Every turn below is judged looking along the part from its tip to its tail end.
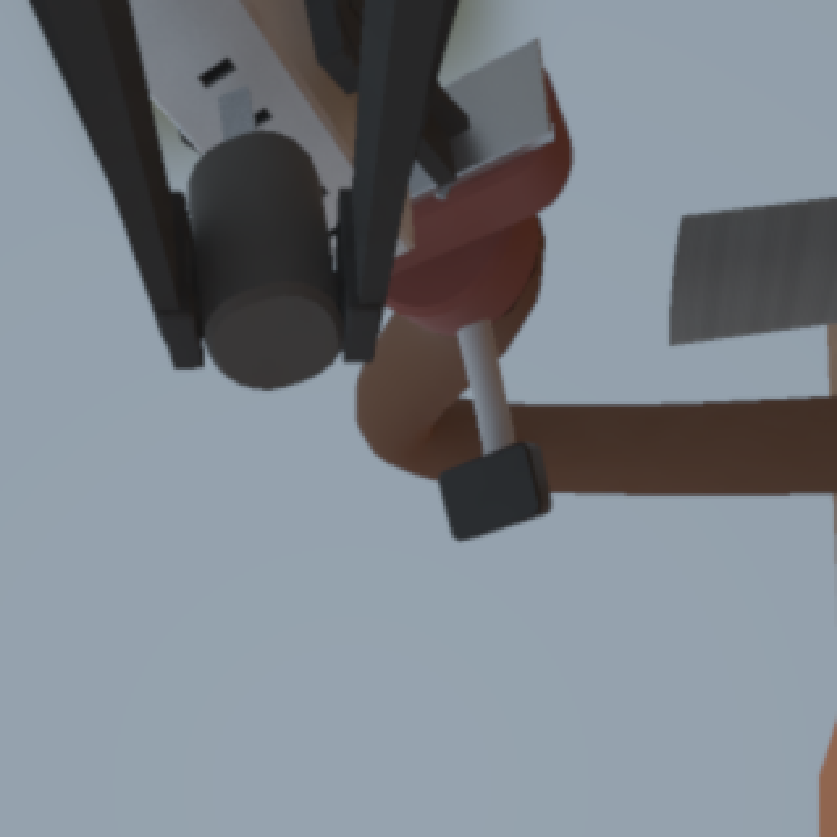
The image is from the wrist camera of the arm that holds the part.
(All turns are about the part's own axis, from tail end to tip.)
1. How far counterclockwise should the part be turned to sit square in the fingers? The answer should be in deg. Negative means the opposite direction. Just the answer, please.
17
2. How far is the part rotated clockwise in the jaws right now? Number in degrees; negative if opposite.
17
